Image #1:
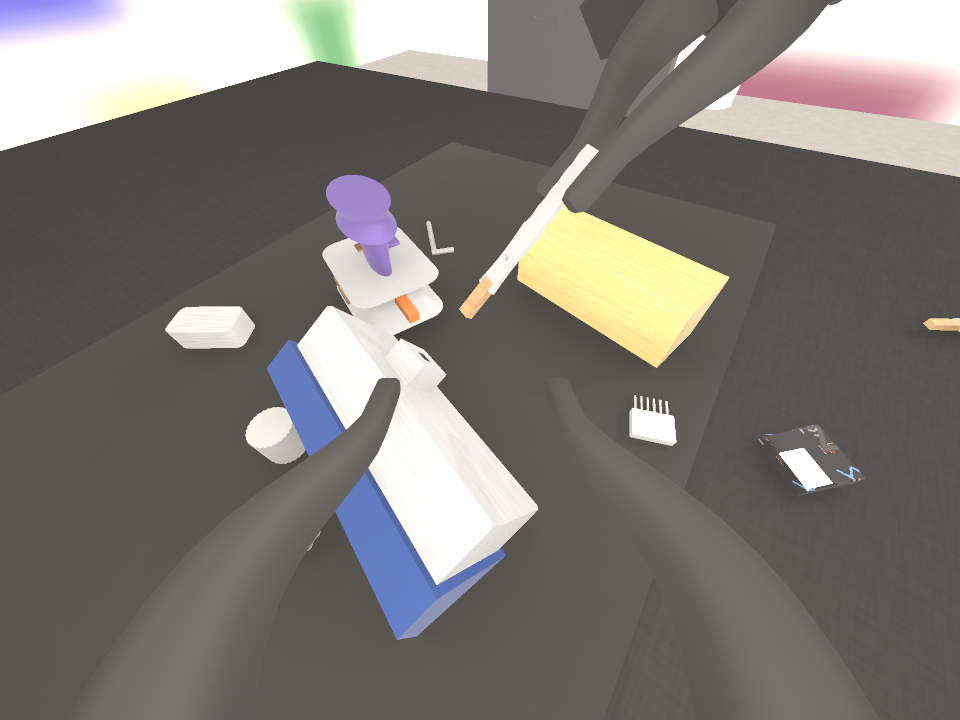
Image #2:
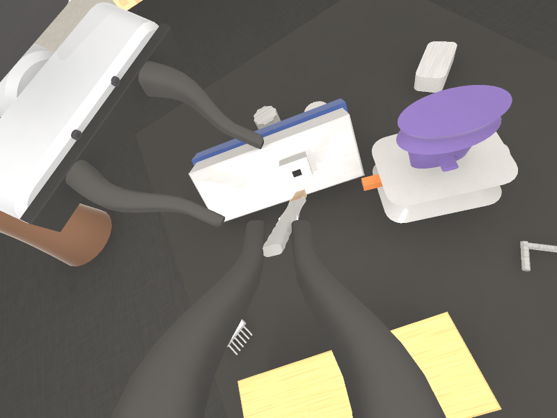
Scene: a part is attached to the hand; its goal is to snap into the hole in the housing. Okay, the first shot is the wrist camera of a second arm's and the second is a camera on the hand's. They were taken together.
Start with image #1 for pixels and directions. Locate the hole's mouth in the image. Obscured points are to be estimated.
[424, 356]

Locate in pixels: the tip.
[465, 314]

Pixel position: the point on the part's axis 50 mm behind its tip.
[564, 189]

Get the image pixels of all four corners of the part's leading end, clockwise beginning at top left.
[459, 309], [464, 310], [471, 319], [465, 317]

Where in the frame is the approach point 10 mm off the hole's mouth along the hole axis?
[441, 335]

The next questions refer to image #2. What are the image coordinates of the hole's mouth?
[296, 173]

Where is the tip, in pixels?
[301, 193]

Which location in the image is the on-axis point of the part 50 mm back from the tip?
[280, 233]

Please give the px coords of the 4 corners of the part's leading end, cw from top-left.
[295, 191], [304, 189], [307, 195], [298, 198]

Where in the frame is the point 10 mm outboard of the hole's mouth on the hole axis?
[298, 180]

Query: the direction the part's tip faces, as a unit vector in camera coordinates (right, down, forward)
[0.21, -0.31, 0.93]

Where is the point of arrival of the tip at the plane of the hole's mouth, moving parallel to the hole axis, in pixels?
[298, 177]

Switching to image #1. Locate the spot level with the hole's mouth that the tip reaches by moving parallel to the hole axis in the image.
[427, 358]

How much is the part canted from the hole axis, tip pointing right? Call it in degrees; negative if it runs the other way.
2

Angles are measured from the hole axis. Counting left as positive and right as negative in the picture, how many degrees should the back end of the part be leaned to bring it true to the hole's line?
-2°

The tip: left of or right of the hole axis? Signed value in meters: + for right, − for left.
0.0013

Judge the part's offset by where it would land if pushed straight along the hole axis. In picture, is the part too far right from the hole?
Yes

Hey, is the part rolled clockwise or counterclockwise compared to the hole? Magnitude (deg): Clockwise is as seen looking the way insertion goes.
Hard to tell from this view: probably between 22 deg clockwise and 7 deg counterclockwise. A closer look or another angle would help.

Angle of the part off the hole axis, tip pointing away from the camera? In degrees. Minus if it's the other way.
16

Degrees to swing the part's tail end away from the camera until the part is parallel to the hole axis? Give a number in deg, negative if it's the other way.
16

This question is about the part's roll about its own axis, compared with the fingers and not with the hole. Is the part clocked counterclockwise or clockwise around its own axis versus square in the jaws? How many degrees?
Can't tell exactly from this view: somewhere between 12 deg counterclockwise and 41 deg counterclockwise. A closer look or another angle would help.

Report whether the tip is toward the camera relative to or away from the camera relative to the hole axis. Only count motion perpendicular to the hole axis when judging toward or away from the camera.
away

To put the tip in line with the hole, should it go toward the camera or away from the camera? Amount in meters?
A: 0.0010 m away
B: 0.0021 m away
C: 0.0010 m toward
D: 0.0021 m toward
D
